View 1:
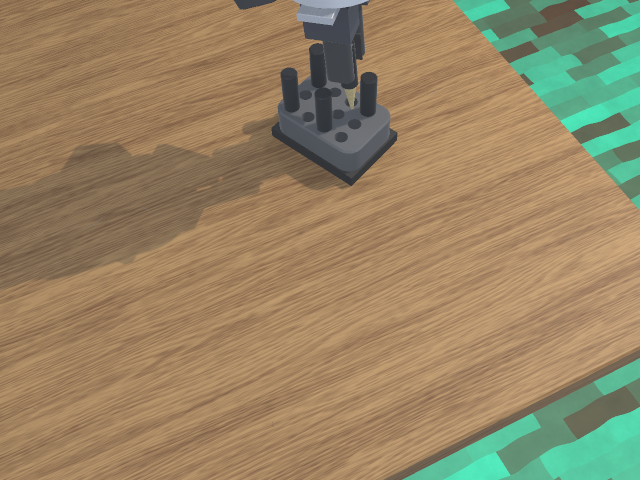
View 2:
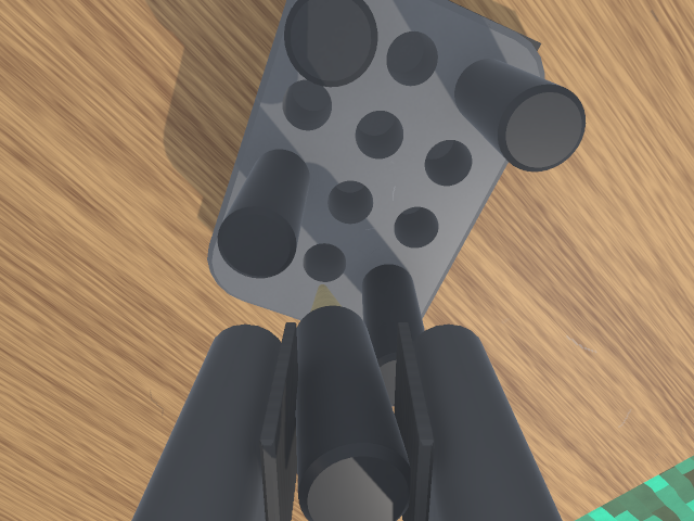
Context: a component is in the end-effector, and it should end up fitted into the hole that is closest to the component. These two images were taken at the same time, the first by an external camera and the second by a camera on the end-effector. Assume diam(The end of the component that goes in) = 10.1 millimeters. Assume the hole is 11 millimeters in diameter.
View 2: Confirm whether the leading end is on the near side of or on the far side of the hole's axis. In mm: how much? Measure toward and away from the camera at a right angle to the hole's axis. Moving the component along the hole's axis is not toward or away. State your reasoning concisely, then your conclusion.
View 2: leading end at x=322, y=288, hole at x=324, y=263
View 1: leading end at x=352, y=108, hole at x=354, y=124
Let g be the gap along the axis, d the offset away from view 2's camera, and s the offset to the right in view 2
s ≈ 0.0 mm
In view 2 it looks 5.7 mm out along the axis: 0.45 g + 0.89 d = 5.7
In view 1 it looks 12.2 mm out along the axis: 0.67 g - 0.27 d + 0.7 s = 12.2
Solving: g = 17.3 mm, d = -2.3 mm
Answer: near side, 2.3 mm

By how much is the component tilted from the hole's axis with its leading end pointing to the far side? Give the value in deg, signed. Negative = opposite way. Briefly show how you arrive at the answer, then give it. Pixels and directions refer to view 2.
Leading end at x=322, y=288
50 mm back along its center line: x=346, y=430
If it were straight, that would be at x=307, y=467
The difference has a component of 35.2 px to the near side
At about 5.47 px/mm, that's 35.2 / 5.47 = 6.4 mm
Its rear end leans asin(6.4 / 50) = 7° that way, so its leading end points to the far side
Answer: 7

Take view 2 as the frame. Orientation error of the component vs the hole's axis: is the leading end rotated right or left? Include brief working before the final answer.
Leading end at x=322, y=288
50 mm back along its center line: x=346, y=430
If it were straight, that would be at x=307, y=467
The difference has a component of 35.5 px right
At about 7.38 px/mm, that's 35.5 / 7.38 = 4.8 mm
Its rear end leans asin(4.8 / 50) = 6° that way, so its leading end points left
Answer: left

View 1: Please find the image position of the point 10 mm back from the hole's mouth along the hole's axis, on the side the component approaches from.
x=354, y=115

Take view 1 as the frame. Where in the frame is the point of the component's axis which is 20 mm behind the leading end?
x=350, y=88

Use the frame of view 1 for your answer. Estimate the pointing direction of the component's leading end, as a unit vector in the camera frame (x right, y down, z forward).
[0.11, 0.65, 0.75]

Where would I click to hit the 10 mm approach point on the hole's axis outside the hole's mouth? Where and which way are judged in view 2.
x=322, y=282

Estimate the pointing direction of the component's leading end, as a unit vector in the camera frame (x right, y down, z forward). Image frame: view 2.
[-0.11, -0.33, 0.94]

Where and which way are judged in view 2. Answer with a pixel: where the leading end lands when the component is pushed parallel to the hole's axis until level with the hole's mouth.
x=325, y=254

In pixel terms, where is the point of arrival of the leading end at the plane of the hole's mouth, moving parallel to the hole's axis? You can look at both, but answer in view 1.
x=351, y=123

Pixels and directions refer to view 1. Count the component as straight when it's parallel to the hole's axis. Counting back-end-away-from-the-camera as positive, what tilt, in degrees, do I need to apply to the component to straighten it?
-8 degrees

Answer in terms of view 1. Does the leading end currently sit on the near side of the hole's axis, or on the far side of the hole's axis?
far side

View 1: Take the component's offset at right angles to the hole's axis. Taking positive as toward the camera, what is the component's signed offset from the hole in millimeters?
-0.9 mm

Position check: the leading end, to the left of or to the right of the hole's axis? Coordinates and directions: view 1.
left

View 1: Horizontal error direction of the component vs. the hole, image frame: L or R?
L
